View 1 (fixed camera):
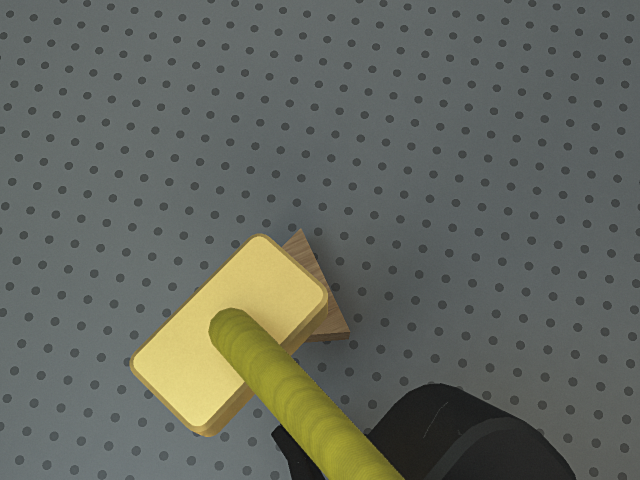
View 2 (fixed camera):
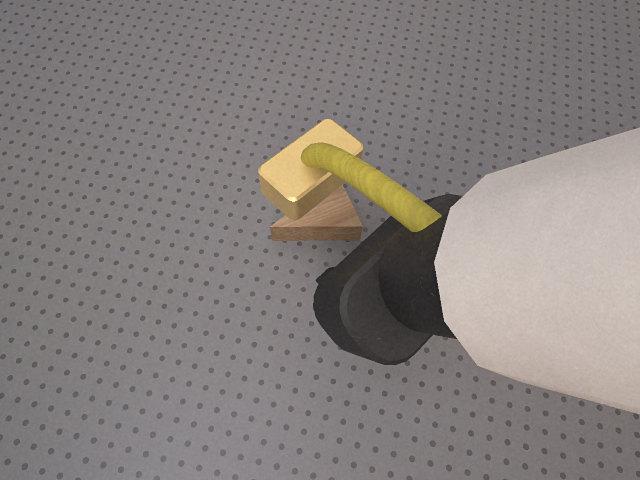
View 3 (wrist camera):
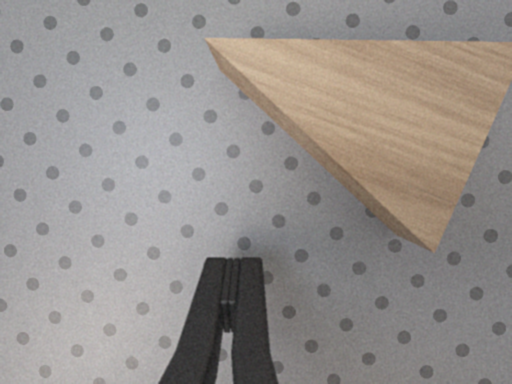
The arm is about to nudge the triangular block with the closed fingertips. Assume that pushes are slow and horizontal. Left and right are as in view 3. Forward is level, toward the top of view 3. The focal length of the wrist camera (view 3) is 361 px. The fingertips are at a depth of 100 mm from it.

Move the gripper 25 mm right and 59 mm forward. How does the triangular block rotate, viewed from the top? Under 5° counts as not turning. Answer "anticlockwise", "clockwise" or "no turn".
clockwise

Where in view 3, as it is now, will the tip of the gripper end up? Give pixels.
[328, 55]

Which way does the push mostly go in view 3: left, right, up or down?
up
